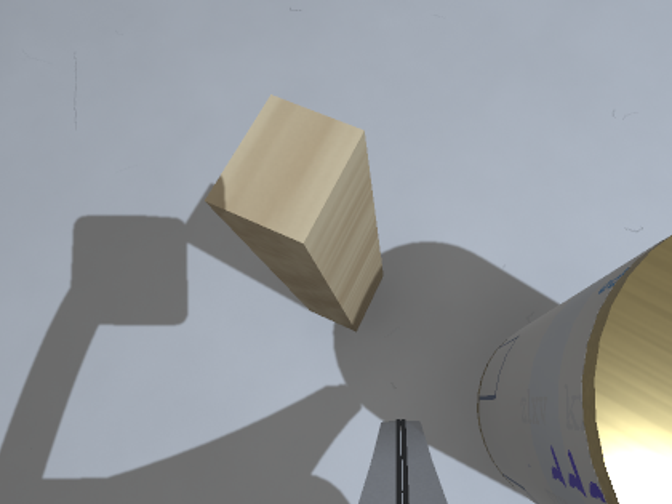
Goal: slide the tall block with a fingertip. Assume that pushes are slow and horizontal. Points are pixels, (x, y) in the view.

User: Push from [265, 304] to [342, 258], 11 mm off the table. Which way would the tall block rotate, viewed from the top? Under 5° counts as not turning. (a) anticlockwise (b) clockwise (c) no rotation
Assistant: b
